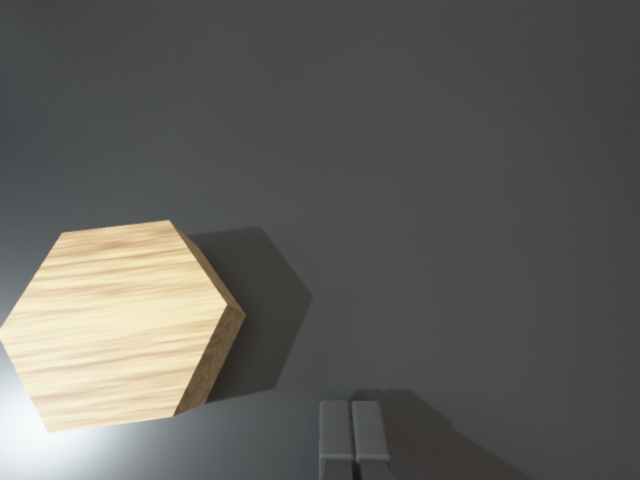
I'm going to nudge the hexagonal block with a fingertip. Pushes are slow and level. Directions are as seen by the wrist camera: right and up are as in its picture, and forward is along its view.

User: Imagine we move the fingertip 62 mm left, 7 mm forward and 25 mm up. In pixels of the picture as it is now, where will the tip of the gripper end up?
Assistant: [171, 337]

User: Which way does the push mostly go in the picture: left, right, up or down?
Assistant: left

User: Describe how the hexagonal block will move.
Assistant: It slides along with almost no turn.

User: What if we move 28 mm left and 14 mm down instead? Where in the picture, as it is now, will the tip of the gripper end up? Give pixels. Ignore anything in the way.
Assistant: [265, 460]
